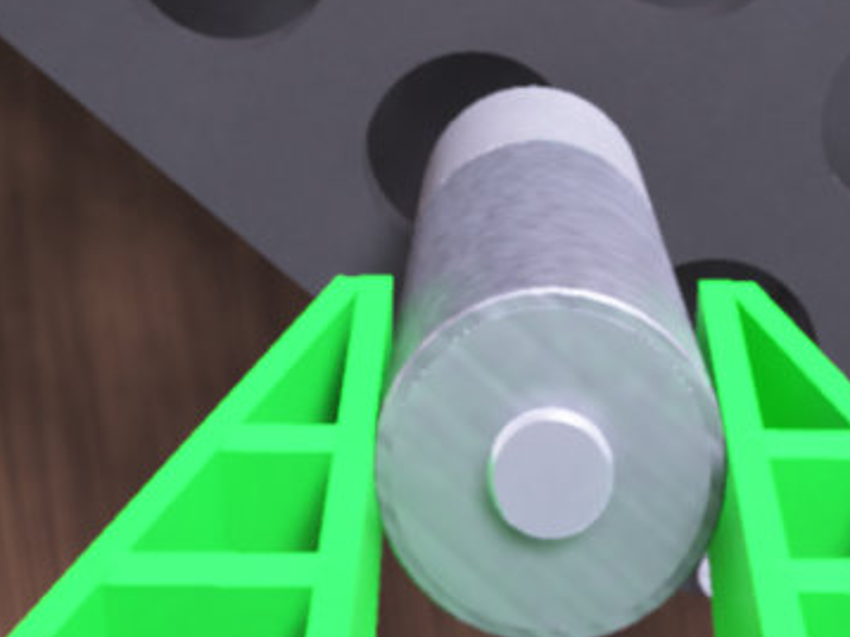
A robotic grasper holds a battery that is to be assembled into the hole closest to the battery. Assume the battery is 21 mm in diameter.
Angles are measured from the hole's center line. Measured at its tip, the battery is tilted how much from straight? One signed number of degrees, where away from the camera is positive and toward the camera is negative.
+6°
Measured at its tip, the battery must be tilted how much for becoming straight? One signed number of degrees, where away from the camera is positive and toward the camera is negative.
-6°
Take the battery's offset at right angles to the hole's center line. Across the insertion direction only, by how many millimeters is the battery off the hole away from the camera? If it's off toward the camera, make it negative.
+1.0 mm
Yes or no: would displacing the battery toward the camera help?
Yes
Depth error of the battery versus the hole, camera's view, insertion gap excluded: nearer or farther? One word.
farther
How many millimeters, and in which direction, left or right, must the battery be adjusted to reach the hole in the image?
5.8 mm, left
